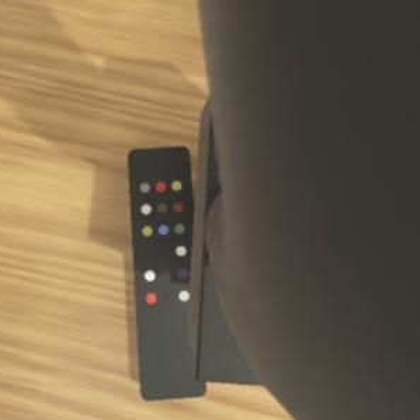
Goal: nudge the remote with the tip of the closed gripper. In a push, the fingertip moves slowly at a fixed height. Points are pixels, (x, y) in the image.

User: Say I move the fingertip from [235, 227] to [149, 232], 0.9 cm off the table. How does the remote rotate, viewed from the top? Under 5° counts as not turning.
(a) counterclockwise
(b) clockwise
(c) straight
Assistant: a

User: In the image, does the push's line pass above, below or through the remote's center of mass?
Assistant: Above it

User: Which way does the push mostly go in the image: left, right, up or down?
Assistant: left
